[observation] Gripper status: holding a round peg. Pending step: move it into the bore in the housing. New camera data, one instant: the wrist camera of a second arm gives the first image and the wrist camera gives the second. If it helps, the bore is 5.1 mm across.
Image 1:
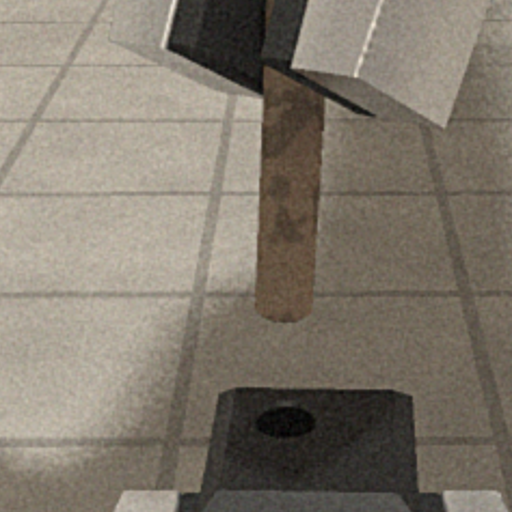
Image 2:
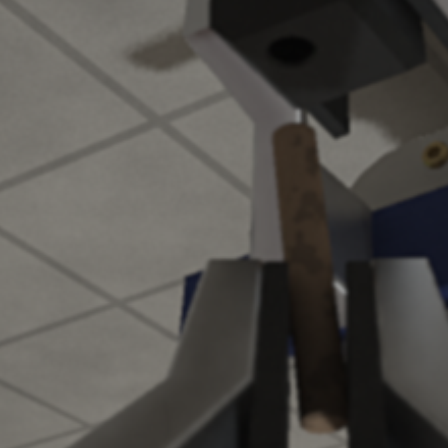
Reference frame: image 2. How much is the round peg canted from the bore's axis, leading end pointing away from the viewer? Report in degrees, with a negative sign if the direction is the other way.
0

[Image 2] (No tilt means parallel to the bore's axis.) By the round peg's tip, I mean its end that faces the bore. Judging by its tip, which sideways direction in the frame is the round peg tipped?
Left

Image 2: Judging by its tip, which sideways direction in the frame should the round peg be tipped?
Right

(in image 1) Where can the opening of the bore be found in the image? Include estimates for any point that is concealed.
x=286, y=419

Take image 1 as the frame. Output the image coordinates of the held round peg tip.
x=283, y=310

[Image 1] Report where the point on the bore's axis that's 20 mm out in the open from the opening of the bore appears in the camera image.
x=283, y=209

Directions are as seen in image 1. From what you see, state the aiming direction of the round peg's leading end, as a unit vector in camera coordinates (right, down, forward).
[-0.05, 0.89, 0.46]

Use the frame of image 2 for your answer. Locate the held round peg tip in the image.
x=293, y=132

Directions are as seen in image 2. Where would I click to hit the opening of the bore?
x=291, y=52

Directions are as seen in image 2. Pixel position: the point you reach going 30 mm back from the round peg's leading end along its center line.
x=323, y=405

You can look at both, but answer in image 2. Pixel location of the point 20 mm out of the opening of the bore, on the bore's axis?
x=296, y=207

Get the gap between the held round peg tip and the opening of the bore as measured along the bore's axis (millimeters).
11 mm

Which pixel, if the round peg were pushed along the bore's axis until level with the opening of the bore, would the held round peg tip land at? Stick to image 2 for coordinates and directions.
x=291, y=52

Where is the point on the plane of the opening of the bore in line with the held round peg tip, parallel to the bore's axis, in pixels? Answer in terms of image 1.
x=285, y=419
